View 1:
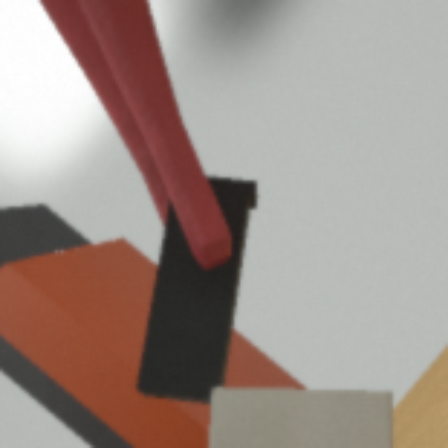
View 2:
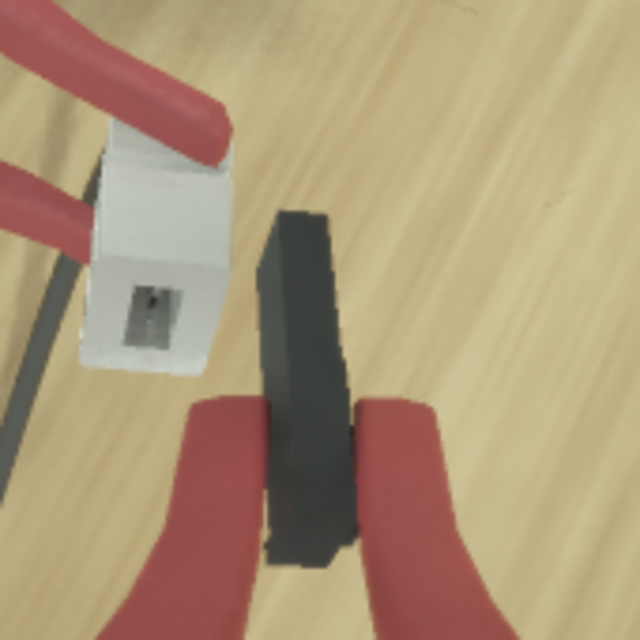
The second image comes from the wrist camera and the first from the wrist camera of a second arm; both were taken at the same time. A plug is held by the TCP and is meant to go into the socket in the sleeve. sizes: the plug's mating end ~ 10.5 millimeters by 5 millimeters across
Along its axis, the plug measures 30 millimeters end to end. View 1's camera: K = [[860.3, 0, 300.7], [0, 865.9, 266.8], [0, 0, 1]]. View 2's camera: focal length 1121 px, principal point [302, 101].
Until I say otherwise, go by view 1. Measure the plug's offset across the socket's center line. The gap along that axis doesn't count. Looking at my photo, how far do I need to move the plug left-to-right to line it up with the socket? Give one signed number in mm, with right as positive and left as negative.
+15 mm
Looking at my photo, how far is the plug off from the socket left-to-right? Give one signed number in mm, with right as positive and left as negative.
-15 mm
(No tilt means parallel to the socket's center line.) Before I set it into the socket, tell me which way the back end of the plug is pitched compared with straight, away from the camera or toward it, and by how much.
Away from the camera by 2°
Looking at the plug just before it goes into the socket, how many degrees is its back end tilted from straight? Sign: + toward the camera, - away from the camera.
-2°
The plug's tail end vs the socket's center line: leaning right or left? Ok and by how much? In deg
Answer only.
6 degrees right
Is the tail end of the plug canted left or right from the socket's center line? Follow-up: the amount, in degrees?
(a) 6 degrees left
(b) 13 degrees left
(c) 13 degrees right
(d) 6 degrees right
d
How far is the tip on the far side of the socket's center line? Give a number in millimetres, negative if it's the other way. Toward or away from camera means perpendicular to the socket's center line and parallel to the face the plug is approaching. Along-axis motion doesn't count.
13
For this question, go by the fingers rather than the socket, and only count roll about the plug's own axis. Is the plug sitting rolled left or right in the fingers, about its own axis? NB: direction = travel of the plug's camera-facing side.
Left
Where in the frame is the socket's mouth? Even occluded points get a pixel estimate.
[302, 396]
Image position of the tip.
[179, 398]
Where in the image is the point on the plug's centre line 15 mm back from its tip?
[197, 285]
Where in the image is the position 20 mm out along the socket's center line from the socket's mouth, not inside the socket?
[305, 229]
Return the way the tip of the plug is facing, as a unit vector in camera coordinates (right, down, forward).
[-0.12, 0.95, -0.29]
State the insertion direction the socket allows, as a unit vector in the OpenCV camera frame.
[-0.02, 0.97, -0.26]
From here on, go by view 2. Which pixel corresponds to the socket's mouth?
[152, 318]
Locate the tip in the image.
[290, 240]
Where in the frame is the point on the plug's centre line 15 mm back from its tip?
[300, 377]
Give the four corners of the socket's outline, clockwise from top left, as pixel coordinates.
[134, 284], [184, 290], [169, 350], [121, 345]
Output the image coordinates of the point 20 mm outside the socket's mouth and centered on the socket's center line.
[142, 492]
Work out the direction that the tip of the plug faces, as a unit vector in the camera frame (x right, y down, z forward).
[-0.07, -0.75, 0.66]
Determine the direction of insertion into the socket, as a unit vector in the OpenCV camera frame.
[-0.05, -0.67, 0.74]
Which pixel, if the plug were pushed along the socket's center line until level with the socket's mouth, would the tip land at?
[290, 234]
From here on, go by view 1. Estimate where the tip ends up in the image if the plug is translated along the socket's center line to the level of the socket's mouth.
[178, 404]
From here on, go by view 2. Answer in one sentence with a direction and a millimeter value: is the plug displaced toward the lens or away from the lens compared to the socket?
It is displaced 13 mm toward the lens.
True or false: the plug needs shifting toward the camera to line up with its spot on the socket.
False
